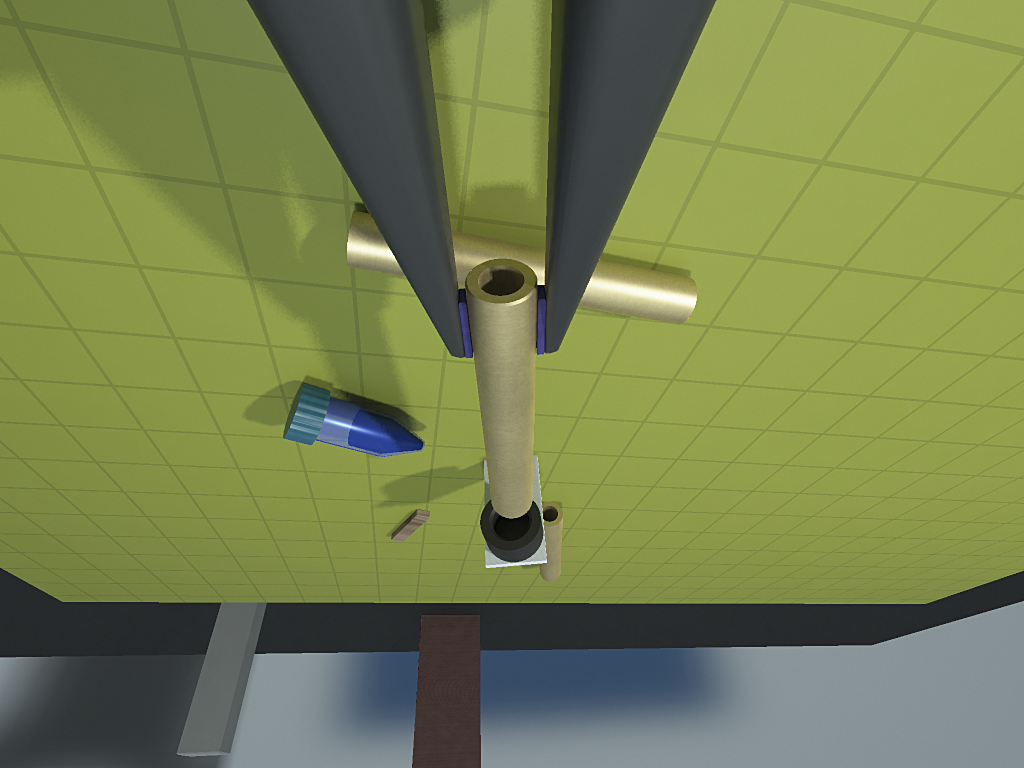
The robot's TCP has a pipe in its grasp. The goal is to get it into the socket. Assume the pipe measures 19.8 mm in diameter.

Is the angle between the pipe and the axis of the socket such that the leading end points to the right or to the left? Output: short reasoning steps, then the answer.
Leading end at x=511, y=498
50 mm back along its center line: x=509, y=444
If it were straight, that would be at x=497, y=445
The difference has a component of 11.8 px to the right
At about 2.48 px/mm, that's 11.8 / 2.48 = 4.8 mm
Its back end leans asin(4.8 / 50) = 6° that way, so its leading end points to the left
Final answer: left
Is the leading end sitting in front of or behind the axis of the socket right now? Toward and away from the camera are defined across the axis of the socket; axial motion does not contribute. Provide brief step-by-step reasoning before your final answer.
Leading end at x=511, y=498, socket at x=510, y=519
Gap along the axis ≈ 42.8 mm
Pushed straight in, it lands at x=521, y=532
Its miss has a component of 15.0 px toward the viewer
Scale that way ≈ 1.72 px/mm
Offset = 15.0 / 1.72 = 8.7 mm
Final answer: in front
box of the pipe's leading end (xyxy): [491, 480, 532, 518]
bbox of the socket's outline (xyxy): [491, 502, 528, 538]
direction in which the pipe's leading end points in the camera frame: [0.02, 0.62, 0.78]
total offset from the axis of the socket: 9.5 mm
